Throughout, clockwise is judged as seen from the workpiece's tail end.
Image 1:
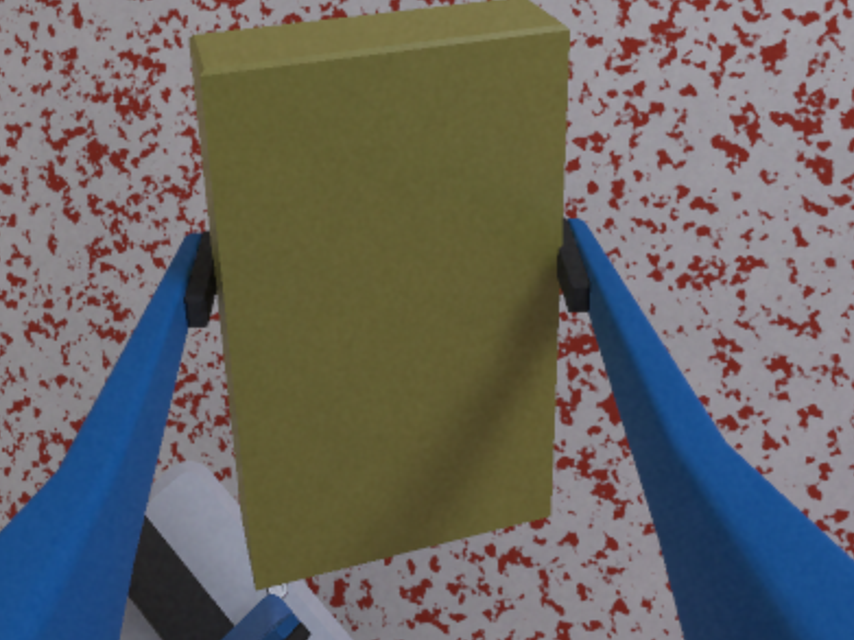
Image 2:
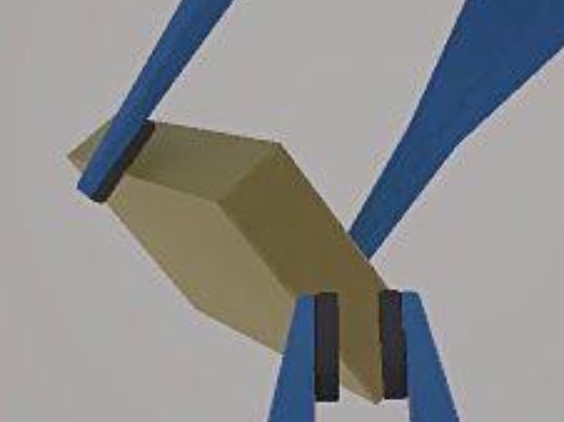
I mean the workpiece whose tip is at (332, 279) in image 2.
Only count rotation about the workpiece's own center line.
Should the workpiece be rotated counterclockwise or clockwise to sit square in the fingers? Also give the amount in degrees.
15° clockwise

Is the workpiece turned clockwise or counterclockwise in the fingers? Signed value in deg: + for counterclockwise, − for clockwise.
15
